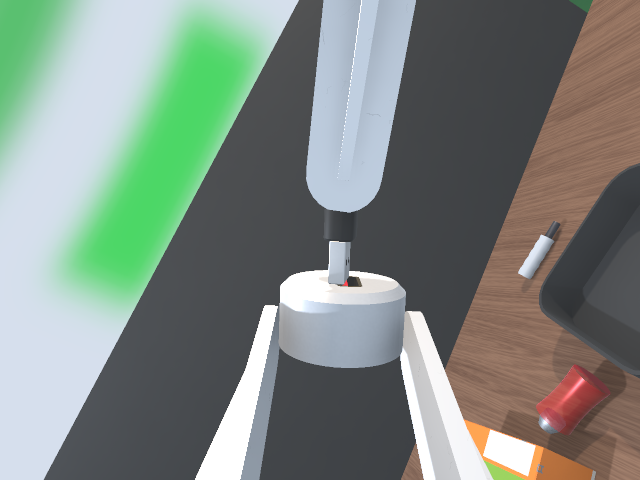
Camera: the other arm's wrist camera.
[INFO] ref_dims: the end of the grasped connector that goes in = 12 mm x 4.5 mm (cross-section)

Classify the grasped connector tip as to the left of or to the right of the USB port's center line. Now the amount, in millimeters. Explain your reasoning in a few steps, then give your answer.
Tip at x=338, y=280, USB port at x=348, y=281
Gap along the axis ≈ 0.2 mm
Pushed straight in, it lands at x=338, y=280
Its miss has a component of 9.6 px to the left
Scale that way ≈ 3.48 px/mm
Offset = 9.6 / 3.48 = 2.8 mm
=> Left, 2.8 mm
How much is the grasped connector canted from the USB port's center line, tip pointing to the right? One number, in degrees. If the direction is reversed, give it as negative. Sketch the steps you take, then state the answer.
Tip at x=338, y=280
10 mm back along its center line: x=340, y=245
If it were straight, that would be at x=340, y=245
The difference has a component of 0.0 px to the left
At about 3.5 px/mm, that's 0.0 / 3.5 = 0.0 mm
Its tail end leans asin(0.0 / 10) = 0° that way
=> 0
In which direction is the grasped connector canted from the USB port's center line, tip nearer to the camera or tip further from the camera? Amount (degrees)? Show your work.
If it were straight, the grasped connector would be seen about 78° from end-on
It's seen about 78° from end-on
Its tail end leans 78 - 78 = 0°
=> 0 degrees
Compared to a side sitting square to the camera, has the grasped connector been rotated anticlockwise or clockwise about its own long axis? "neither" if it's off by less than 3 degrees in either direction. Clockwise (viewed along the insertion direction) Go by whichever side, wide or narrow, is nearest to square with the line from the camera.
Clockwise
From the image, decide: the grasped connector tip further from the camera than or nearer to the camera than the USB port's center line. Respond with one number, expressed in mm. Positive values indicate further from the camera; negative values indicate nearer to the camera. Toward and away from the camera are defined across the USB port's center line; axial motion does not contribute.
0.0
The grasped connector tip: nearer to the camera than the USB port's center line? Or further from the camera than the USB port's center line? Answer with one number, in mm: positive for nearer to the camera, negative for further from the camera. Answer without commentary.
0.0
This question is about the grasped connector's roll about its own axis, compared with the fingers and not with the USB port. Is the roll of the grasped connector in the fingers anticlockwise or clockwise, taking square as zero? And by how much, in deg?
Clockwise, 10 degrees
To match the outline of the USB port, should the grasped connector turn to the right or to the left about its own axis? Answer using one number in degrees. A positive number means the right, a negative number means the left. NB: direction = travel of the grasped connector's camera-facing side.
10
